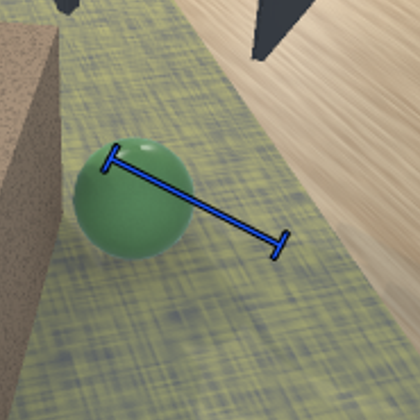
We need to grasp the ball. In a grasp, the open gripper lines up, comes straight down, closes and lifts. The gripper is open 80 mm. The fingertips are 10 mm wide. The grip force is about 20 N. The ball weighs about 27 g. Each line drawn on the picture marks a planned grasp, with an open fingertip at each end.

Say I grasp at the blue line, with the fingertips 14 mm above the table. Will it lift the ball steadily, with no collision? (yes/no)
no
